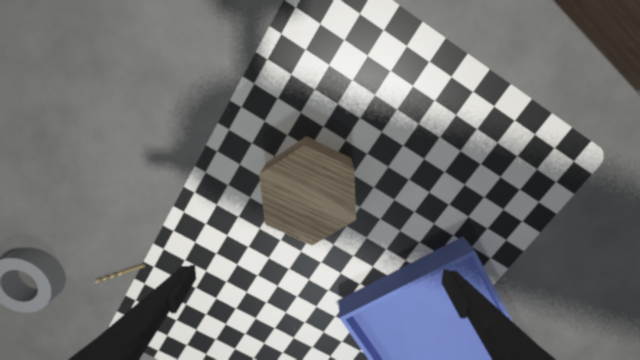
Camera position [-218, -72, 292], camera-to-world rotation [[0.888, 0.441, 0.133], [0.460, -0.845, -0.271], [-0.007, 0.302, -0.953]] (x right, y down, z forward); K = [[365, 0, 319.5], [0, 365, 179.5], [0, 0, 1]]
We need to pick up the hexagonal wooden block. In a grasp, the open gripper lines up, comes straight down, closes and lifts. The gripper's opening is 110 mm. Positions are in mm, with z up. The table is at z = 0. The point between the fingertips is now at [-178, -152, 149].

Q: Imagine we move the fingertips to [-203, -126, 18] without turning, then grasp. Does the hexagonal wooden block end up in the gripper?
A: No

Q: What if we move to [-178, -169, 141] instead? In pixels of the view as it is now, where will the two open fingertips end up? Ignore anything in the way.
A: [188, 290] and [418, 294]

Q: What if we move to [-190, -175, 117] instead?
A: [180, 263] and [382, 267]

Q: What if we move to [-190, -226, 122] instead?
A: [144, 338] and [338, 342]

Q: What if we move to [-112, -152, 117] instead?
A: [326, 289] and [524, 292]

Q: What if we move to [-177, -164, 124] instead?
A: [204, 264] and [415, 268]

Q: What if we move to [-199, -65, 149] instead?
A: [230, 69] and [523, 74]

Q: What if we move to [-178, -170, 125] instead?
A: [198, 274] and [408, 278]

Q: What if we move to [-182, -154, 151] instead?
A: [184, 273] and [433, 277]
